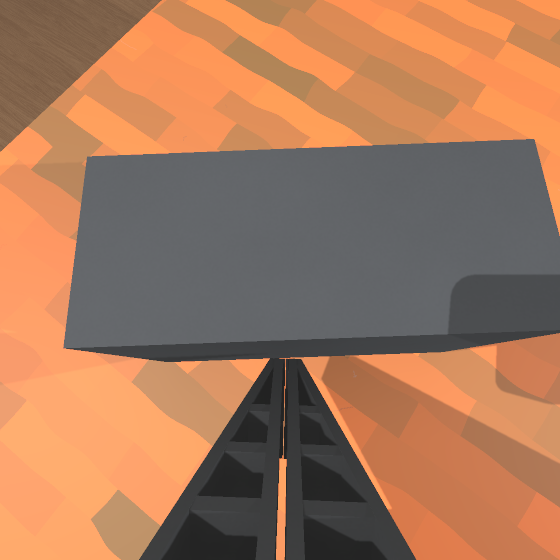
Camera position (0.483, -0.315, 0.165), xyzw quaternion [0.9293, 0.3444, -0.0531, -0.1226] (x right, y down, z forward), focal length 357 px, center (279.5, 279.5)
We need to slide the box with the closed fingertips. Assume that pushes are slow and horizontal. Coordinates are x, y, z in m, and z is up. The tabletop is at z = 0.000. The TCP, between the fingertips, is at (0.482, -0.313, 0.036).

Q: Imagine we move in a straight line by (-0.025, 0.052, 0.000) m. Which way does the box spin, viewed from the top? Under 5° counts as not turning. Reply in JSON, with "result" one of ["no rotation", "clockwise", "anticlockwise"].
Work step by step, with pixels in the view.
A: The push goes from (285, 372) to (324, 225).
In the view, it goes mostly up.
The center of mass is at (306, 277).
The push's line passes through the center of mass.
Pushing up, through the center of mass, slides it with almost no turn.
Answer: {"result": "no rotation"}

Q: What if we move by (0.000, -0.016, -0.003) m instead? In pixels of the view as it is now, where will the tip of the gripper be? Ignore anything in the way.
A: (255, 409)
